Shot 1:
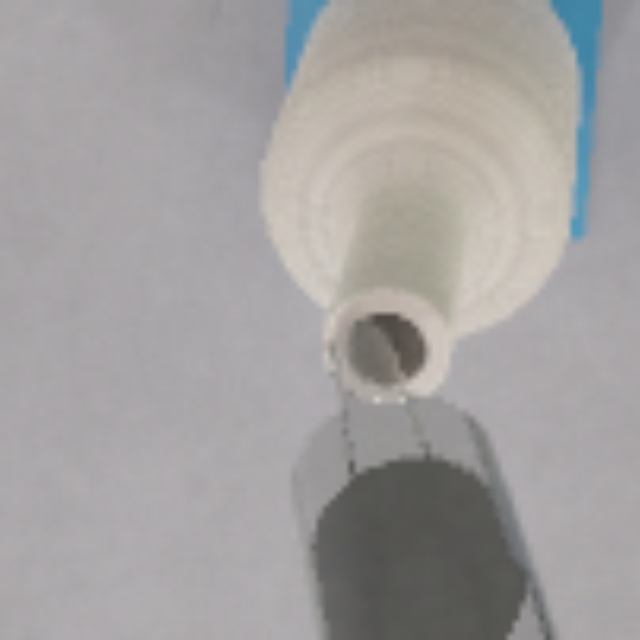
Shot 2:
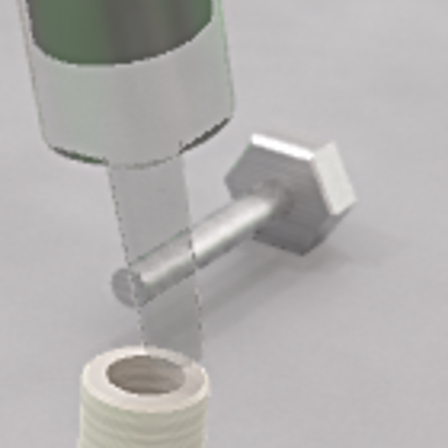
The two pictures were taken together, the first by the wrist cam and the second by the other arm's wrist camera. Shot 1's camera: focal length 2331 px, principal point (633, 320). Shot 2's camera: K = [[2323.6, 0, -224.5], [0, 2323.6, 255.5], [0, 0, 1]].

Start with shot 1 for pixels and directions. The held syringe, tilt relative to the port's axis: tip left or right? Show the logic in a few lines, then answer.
Tip at (360, 348)
30 mm back along its center line: (413, 553)
If it were straight, that would be at (310, 565)
The difference has a component of 97.4 px right
At about 15.75 px/mm, that's 97.4 / 15.75 = 6.2 mm
Its tail end leans asin(6.2 / 30) = 12° that way, so its tip points left
Answer: Left
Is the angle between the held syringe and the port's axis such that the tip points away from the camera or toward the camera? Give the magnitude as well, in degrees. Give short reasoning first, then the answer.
Tip at (360, 348)
30 mm back along its center line: (413, 553)
If it were straight, that would be at (310, 565)
The difference has a component of 26.2 px toward the camera
At about 13.42 px/mm, that's 26.2 / 13.42 = 2.0 mm
Its tail end leans asin(2.0 / 30) = 4° that way, so its tip points away from the camera
Answer: Away, 4°
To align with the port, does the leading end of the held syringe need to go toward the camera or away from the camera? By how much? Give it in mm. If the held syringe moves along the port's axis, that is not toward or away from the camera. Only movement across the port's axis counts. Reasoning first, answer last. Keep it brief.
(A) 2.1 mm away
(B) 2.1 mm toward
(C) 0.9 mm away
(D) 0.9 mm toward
Shot 1: tip at (360, 348), port at (386, 349)
Shot 2: tip at (175, 351), port at (145, 375)
Let g be the gap along the axis, d the offset away from shot 1's camera, and s the offset to the right in shot 1
s ≈ -2.0 mm
In shot 1 it looks 0.3 mm out along the axis: 0.46 g + 0.89 d + 0.01 s = 0.3
In shot 2 it looks 1.9 mm out along the axis: 0.87 g + 0.48 d - 0.13 s = 1.9
Solving: g = 2.4 mm, d = -0.9 mm
Answer: C
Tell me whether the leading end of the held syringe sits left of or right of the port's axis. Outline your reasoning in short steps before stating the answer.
Tip at (360, 348), port at (386, 349)
Gap along the axis ≈ 2.4 mm
Pushed straight in, it lands at (363, 334)
Its miss has a component of 26.0 px left
Scale that way ≈ 13.19 px/mm
Offset = 26.0 / 13.19 = 2.0 mm
Answer: Left
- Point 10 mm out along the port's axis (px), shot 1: (373, 413)
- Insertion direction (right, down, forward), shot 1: [0.00, -0.44, 0.90]
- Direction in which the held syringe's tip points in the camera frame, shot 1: [-0.22, -0.42, 0.88]
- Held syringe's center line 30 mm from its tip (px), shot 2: (120, 9)
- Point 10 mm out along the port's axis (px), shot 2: (152, 261)
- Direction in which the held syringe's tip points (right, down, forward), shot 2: [0.22, 0.83, 0.52]
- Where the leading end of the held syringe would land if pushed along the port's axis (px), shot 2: (173, 378)
